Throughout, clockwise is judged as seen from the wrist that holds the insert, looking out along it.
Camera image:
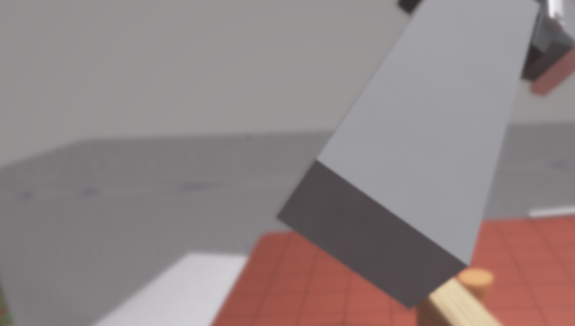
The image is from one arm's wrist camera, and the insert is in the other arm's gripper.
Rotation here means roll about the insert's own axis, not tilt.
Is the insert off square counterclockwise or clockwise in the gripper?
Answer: clockwise
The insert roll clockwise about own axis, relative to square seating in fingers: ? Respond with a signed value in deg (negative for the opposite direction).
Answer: 4
